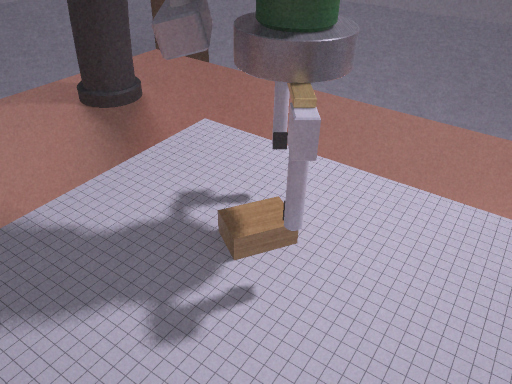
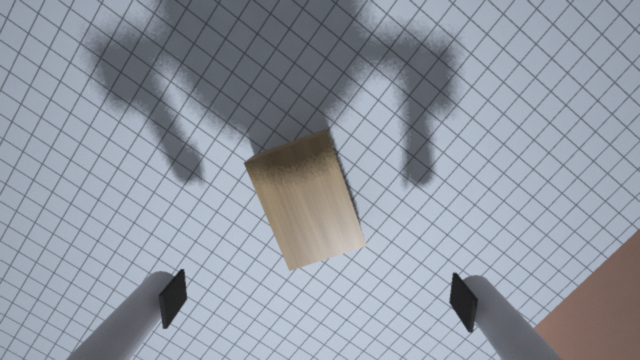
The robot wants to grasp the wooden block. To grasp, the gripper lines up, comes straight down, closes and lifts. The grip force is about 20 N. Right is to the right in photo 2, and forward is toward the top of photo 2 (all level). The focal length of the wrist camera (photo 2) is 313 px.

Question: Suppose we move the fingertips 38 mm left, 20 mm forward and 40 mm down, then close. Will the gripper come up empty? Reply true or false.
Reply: true
